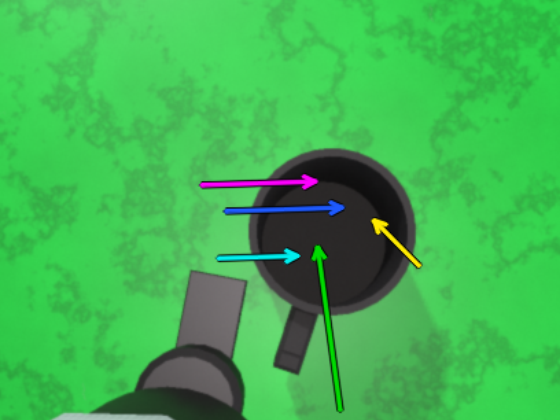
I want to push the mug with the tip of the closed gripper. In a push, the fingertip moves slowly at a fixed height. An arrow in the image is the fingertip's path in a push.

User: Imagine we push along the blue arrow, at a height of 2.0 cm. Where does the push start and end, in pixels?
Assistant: From (226, 211) to (341, 207)

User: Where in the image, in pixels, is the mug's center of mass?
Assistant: (322, 251)

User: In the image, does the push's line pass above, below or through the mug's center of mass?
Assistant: Above it

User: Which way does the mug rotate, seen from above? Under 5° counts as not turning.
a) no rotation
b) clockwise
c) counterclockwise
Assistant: b
